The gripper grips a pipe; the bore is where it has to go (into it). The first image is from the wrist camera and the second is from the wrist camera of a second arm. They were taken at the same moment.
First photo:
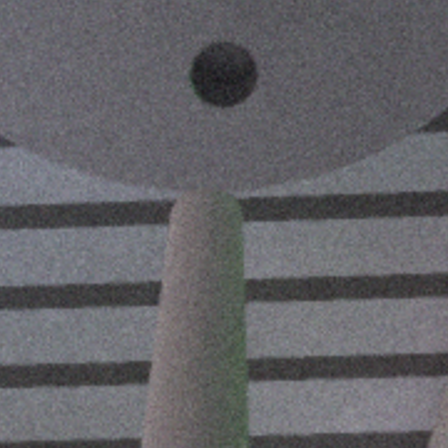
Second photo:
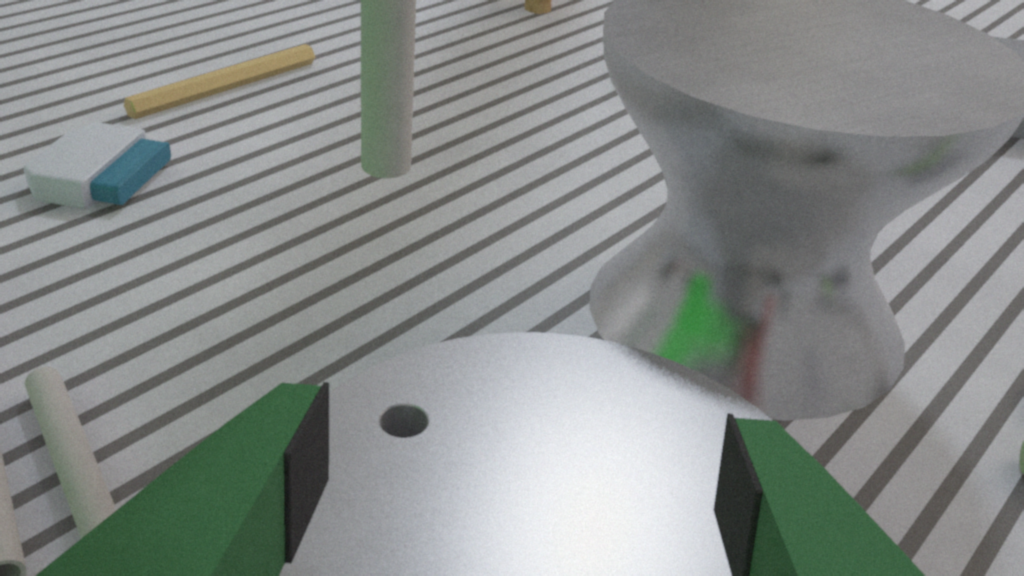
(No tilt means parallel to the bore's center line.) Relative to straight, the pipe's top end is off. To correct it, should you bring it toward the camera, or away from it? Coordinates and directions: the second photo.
away
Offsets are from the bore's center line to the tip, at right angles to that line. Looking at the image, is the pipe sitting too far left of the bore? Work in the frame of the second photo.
Yes
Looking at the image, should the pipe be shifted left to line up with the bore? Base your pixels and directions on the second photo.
No
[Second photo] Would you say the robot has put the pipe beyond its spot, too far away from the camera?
Yes
